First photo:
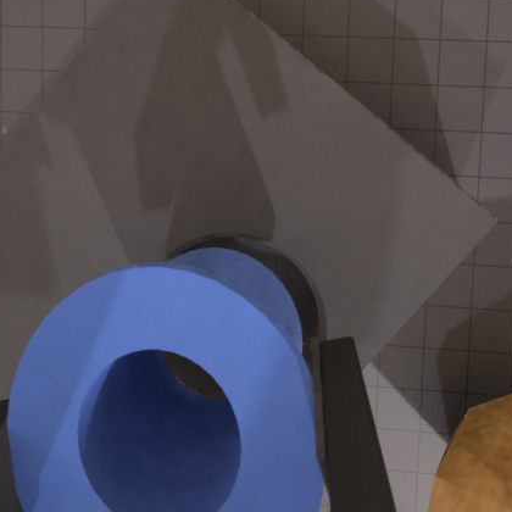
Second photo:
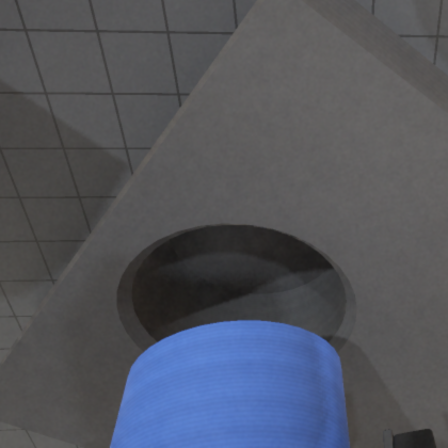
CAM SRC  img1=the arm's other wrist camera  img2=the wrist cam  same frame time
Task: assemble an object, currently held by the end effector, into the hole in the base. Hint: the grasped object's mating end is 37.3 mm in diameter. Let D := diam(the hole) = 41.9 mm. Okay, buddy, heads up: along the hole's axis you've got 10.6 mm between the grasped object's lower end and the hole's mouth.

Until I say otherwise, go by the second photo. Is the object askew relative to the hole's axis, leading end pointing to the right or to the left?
left
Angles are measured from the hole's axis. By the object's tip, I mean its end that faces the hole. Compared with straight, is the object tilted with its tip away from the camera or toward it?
It's tilted with its tip toward the camera.
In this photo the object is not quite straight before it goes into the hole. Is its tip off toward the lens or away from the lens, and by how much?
Toward the lens, 5.1°
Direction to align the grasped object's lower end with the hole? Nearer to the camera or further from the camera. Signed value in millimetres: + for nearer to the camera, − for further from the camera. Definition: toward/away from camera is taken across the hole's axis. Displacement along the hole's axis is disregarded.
4
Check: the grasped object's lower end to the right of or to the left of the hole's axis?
right
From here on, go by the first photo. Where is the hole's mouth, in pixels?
(231, 325)
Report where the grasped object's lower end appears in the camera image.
(216, 336)
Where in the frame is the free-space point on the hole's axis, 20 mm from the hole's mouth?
(210, 394)
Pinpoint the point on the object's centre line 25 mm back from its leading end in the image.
(164, 427)
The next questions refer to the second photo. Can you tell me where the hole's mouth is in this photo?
(239, 314)
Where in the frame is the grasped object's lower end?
(239, 380)
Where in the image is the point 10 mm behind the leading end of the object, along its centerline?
(235, 442)
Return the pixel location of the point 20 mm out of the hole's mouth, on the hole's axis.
(218, 418)
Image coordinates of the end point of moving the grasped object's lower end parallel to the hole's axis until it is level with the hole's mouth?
(248, 330)
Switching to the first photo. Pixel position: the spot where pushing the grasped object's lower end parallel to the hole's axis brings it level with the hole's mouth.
(227, 306)
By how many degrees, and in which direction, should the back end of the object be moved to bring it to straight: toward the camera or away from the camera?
4.7°, away from the camera
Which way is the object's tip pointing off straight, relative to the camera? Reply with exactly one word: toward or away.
away
